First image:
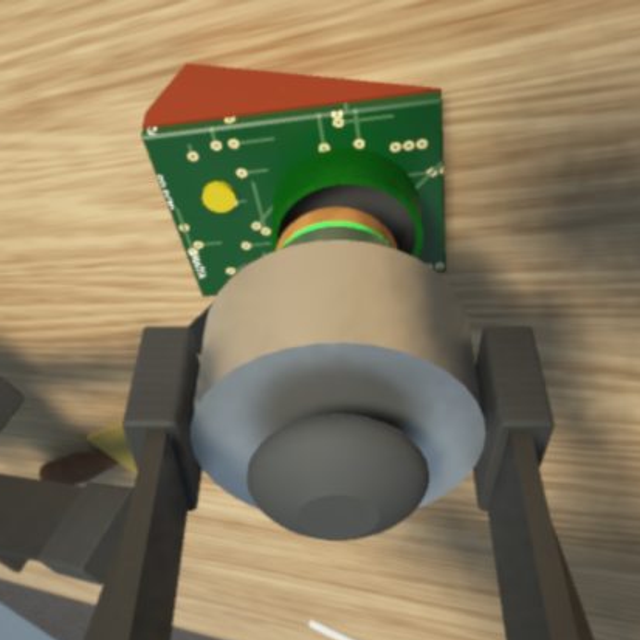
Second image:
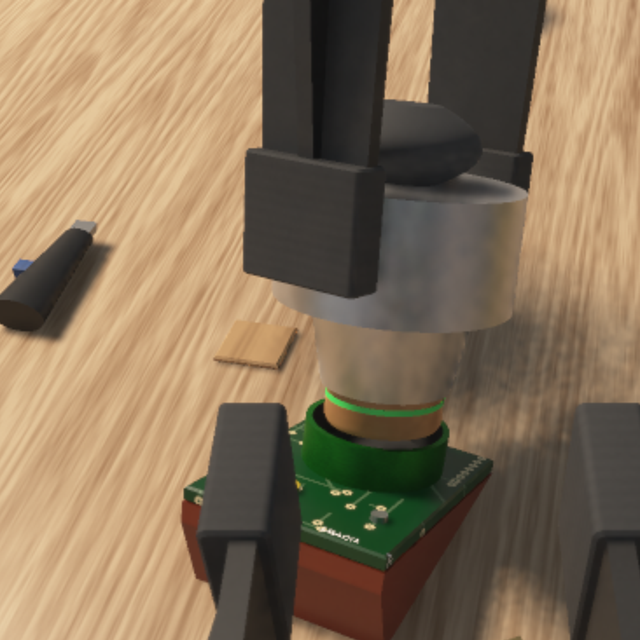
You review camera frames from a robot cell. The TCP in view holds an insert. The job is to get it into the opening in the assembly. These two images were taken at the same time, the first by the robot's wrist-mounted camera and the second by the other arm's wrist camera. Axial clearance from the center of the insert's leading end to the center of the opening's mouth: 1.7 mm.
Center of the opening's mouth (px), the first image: (346, 241)
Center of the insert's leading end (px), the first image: (336, 255)
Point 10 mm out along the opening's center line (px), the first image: (347, 276)
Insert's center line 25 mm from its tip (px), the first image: (337, 342)
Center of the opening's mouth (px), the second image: (378, 421)
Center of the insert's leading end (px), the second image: (382, 420)
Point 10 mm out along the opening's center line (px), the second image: (384, 378)
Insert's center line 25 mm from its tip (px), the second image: (392, 303)
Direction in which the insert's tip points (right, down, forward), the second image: [-0.10, 0.90, 0.43]
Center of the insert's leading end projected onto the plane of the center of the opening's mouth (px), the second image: (381, 427)
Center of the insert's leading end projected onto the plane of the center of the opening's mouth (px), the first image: (336, 249)
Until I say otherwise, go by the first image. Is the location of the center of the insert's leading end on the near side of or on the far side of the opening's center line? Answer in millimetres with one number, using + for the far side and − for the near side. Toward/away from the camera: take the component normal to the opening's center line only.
2.2
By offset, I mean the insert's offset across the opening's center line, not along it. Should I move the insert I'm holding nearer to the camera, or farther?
I should move it nearer.
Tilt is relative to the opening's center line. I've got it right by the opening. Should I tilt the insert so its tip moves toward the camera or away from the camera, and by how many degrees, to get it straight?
Tip toward the camera, 4°
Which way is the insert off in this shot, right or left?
It's off to the left.
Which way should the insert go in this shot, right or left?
It should go right.
